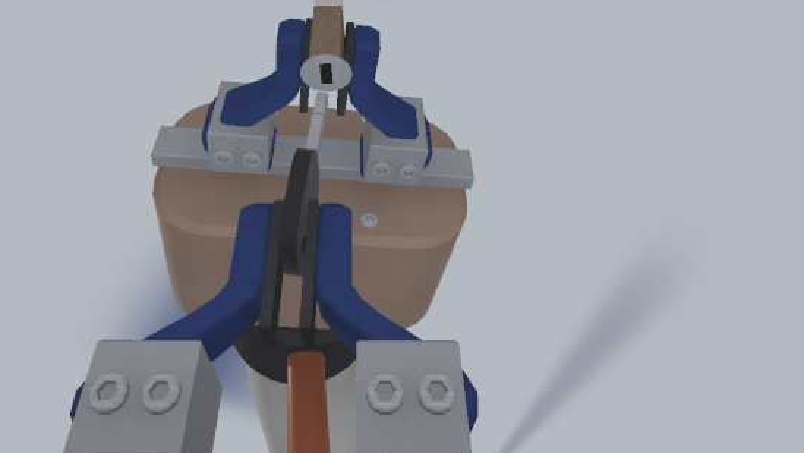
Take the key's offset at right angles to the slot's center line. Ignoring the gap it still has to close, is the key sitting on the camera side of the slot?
No
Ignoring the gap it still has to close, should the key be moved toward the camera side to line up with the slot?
Yes
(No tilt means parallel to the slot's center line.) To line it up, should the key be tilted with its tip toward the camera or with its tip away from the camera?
Tilt it 10° with its tip away from the camera.
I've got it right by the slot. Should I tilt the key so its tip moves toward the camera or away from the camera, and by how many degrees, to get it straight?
Tip away from the camera, 10°
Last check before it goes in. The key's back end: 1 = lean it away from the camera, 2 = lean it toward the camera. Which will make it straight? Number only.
2
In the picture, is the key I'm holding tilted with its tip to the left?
No
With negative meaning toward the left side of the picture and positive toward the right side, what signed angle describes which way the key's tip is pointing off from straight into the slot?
+6°
